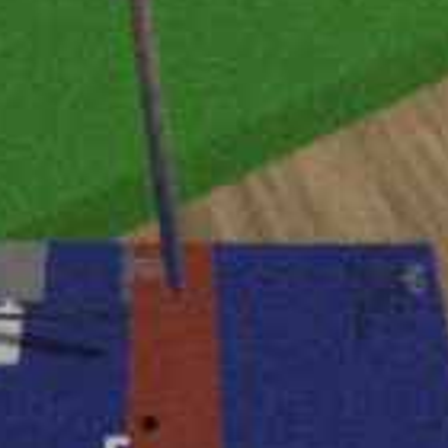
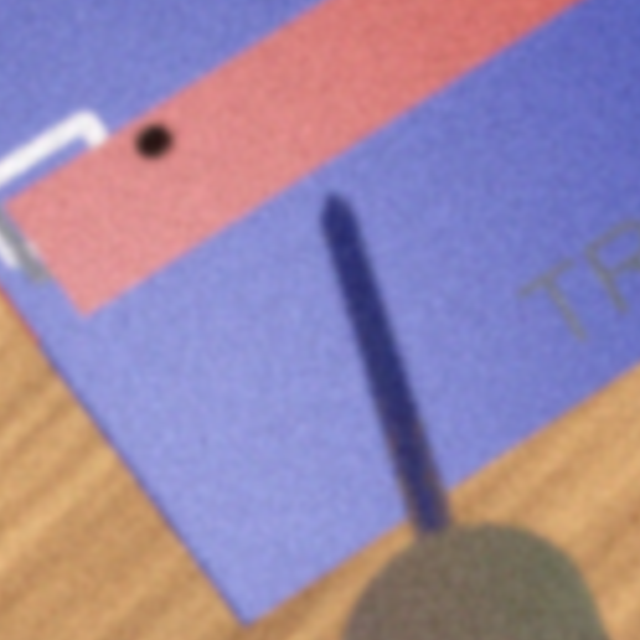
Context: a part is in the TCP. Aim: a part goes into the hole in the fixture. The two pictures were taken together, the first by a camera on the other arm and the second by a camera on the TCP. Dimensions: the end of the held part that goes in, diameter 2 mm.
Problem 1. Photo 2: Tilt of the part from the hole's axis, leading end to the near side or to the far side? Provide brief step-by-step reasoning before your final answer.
If it were straight, the part would be seen about 33° from end-on
It's seen about 27° from end-on
Its tail end leans 33 - 27 = 6° to the near side, so its leading end points to the far side
So: far side
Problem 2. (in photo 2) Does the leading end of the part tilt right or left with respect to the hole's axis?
right
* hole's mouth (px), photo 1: (147, 423)
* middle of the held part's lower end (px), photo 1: (178, 300)
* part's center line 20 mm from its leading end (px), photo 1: (158, 145)
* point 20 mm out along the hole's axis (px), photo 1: (147, 273)
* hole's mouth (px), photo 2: (154, 141)
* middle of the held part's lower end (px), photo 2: (329, 193)
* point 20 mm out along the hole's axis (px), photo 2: (214, 329)
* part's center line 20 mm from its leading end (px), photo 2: (386, 374)
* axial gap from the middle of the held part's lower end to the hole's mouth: 10.0 mm
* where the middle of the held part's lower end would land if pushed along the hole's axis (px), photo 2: (292, 109)
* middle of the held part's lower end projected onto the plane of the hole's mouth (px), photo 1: (177, 372)
